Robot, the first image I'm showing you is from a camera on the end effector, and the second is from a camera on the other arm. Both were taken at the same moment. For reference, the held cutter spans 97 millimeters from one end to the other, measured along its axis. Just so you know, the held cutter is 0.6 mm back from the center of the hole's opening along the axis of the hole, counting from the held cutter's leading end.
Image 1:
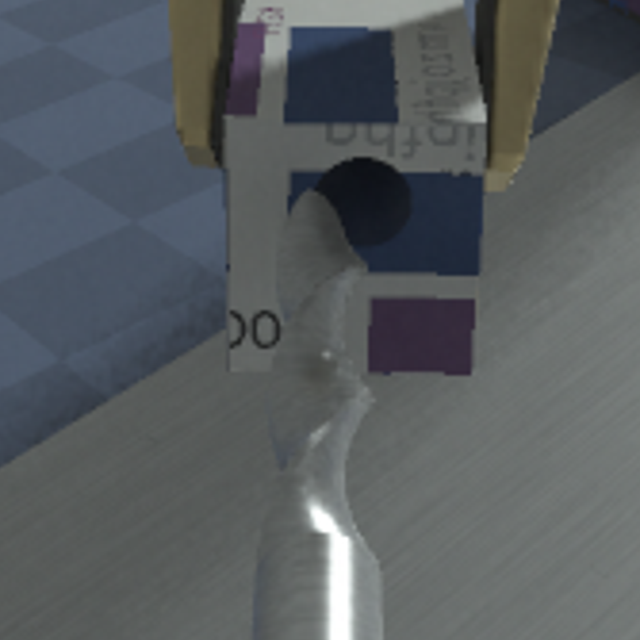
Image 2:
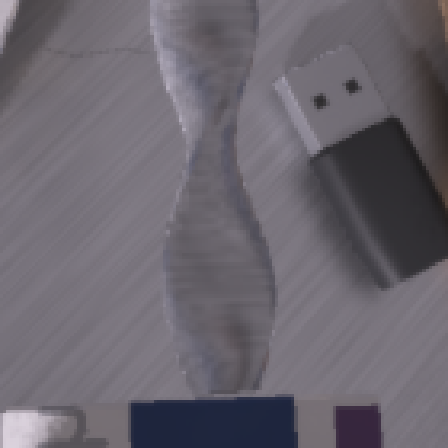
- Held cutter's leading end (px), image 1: (322, 228)
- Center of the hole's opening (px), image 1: (362, 202)
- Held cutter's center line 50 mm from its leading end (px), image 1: (318, 548)
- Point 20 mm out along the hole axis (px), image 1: (365, 304)
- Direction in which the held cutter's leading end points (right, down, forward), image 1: [0.02, -0.34, 0.94]
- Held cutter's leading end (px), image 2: (224, 392)
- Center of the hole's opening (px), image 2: (173, 402)
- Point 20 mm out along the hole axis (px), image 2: (162, 135)
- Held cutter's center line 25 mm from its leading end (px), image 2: (207, 71)
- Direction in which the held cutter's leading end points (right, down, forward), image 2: [0.04, 0.96, -0.27]
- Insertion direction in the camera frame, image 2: [0.04, 0.96, -0.27]
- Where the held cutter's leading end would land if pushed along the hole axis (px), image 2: (224, 401)
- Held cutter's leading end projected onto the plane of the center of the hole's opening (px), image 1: (322, 225)
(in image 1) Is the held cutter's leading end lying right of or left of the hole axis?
Left
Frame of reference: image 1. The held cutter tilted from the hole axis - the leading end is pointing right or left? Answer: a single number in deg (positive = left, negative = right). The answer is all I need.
0
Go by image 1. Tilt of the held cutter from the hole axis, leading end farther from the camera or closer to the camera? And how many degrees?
0°
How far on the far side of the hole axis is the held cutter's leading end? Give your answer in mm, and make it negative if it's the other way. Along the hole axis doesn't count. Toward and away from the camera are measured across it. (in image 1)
2.5
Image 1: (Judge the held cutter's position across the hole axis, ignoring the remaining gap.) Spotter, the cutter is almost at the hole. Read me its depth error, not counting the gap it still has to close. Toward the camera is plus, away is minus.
-2.5 mm
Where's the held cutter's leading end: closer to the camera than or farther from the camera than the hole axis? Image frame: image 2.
Farther
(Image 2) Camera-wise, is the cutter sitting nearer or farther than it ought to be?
farther
